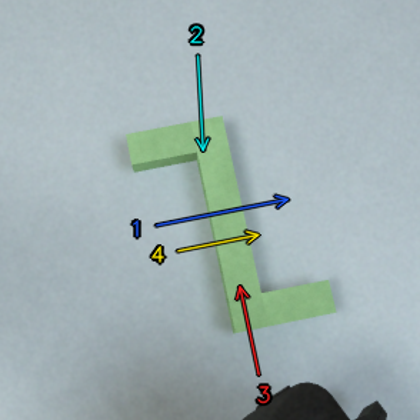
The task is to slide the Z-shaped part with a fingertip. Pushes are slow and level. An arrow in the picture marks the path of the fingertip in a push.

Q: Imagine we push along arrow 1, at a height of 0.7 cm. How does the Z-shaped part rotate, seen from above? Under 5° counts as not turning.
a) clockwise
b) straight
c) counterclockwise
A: a
